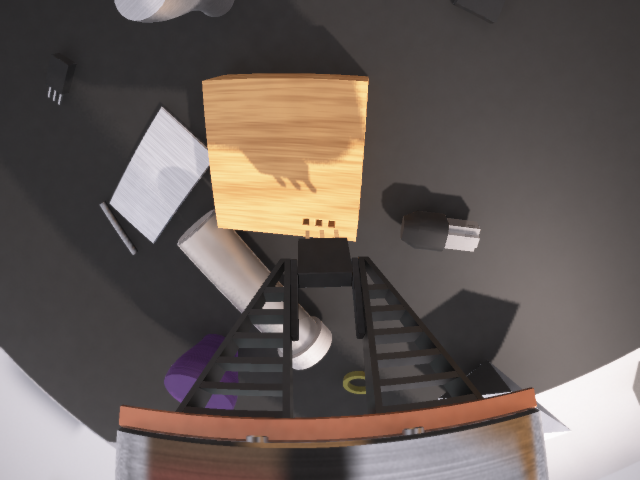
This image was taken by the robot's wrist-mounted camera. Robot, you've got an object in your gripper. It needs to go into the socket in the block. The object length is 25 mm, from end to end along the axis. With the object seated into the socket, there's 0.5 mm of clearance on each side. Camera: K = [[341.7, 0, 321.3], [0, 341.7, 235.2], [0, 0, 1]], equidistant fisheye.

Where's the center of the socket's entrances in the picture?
(318, 222)
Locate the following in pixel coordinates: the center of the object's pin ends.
(321, 231)
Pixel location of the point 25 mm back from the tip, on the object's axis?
(325, 279)
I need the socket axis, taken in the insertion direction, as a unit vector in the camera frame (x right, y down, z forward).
[0.15, -0.52, 0.84]
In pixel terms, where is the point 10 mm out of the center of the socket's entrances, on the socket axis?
(314, 236)
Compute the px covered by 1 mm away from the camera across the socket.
2.2
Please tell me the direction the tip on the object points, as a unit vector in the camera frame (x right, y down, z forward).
[-0.04, -0.58, 0.81]
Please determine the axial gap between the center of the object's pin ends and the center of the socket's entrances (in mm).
11.9 mm
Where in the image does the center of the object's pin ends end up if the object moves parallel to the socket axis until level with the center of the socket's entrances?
(326, 216)
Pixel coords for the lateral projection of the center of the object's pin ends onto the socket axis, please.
(313, 238)
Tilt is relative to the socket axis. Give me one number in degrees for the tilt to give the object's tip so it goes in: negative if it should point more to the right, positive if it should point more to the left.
-12°
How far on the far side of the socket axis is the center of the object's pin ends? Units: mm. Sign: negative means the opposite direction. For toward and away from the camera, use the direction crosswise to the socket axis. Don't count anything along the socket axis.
-4.0
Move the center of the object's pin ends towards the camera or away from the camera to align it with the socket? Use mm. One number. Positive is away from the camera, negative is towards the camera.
4.0
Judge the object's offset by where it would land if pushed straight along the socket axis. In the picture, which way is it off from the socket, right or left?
right
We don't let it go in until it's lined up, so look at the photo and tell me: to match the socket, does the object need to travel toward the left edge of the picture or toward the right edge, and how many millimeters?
Toward the left edge, 2.1 mm
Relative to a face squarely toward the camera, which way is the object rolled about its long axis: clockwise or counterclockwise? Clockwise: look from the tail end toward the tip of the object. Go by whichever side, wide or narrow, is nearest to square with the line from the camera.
clockwise
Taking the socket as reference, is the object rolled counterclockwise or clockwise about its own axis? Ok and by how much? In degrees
counterclockwise, 1 deg
